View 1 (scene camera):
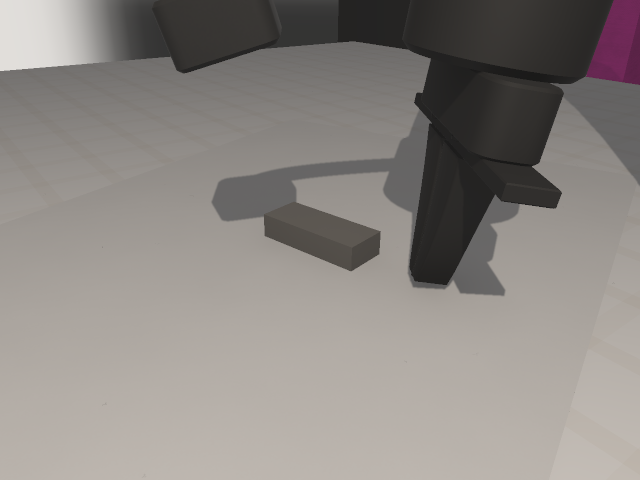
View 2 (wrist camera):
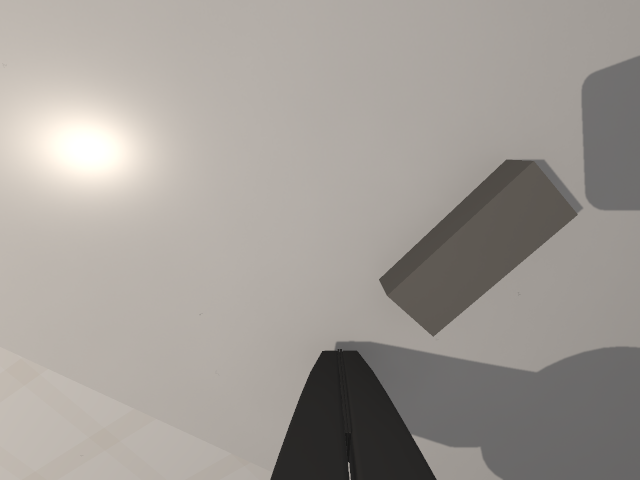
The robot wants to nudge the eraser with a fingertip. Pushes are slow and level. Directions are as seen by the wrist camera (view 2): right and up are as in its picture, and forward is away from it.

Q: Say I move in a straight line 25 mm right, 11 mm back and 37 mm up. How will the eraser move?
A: It slides, and turns clockwise by about 10° (seen from above).

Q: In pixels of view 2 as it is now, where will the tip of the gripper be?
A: [410, 271]

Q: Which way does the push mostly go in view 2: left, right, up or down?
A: up

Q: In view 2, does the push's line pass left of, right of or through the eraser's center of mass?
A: Left of it

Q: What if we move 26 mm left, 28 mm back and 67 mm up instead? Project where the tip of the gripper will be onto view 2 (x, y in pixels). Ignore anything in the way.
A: [258, 177]
